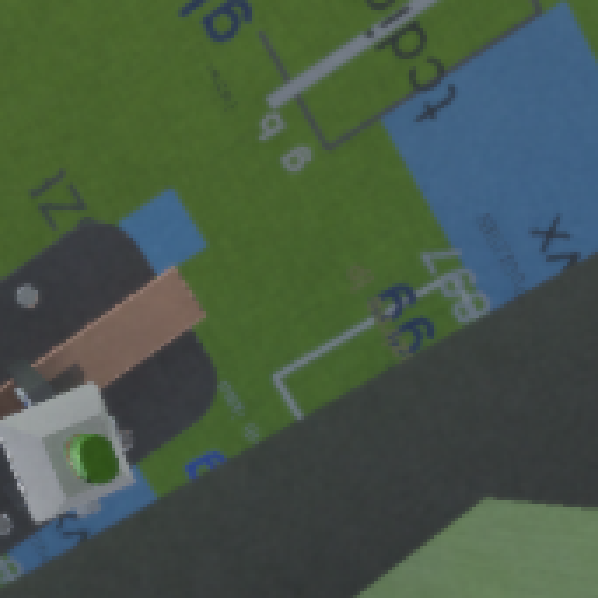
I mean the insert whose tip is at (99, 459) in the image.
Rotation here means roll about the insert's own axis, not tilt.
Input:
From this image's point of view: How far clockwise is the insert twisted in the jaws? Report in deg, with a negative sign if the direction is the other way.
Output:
12.3
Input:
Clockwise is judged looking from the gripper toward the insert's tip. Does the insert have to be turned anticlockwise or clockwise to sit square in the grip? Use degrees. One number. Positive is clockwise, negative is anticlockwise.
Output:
12.3
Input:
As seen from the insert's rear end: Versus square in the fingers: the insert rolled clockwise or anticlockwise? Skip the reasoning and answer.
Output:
anticlockwise
